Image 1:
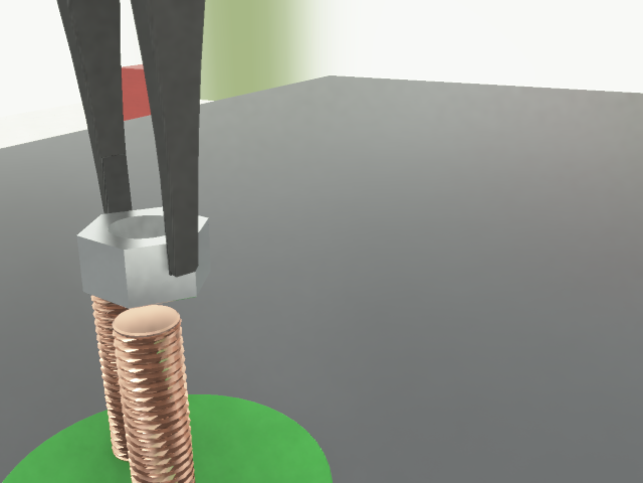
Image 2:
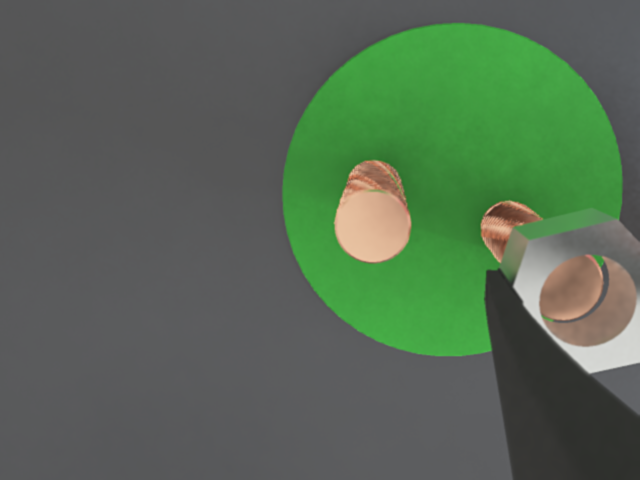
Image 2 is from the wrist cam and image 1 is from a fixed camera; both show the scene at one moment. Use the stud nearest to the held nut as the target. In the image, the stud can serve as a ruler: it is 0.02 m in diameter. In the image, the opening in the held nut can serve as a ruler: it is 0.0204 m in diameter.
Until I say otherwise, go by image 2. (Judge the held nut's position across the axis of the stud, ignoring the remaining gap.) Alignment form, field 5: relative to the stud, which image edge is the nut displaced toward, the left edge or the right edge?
Left edge
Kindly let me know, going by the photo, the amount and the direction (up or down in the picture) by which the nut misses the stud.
Up, 3.5 mm
